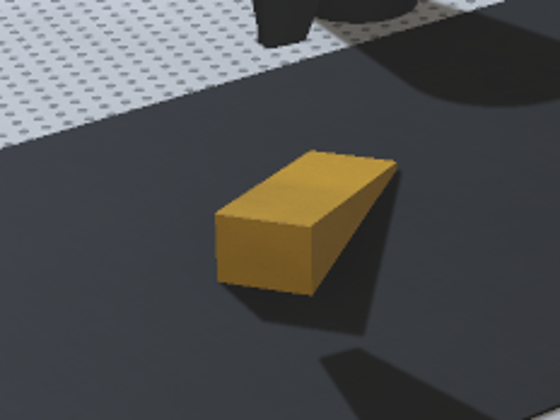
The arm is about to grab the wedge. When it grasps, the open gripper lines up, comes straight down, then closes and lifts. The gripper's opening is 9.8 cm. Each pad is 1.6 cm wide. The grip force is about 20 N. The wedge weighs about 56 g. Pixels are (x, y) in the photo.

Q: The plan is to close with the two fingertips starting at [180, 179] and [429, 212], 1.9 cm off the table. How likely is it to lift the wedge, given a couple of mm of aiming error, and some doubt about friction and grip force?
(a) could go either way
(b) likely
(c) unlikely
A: a
